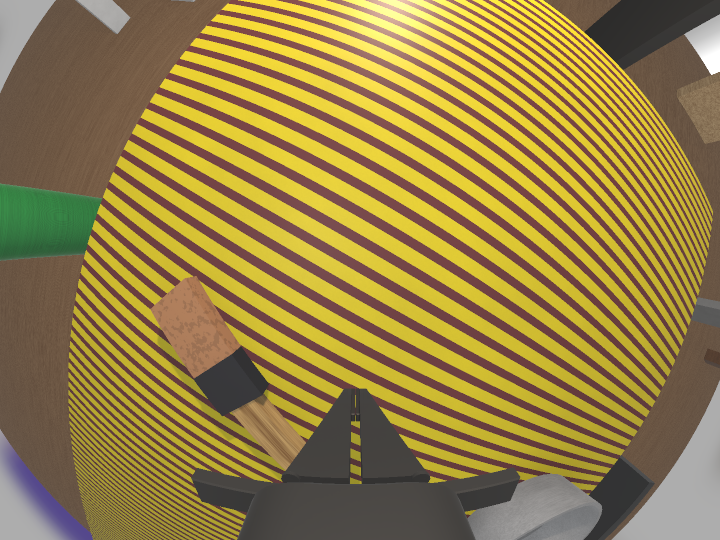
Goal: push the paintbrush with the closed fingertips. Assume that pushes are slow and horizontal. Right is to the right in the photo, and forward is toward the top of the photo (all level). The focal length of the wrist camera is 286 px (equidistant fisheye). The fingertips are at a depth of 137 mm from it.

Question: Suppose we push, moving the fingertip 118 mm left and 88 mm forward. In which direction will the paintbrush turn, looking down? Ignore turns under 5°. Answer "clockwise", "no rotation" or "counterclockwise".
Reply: no rotation
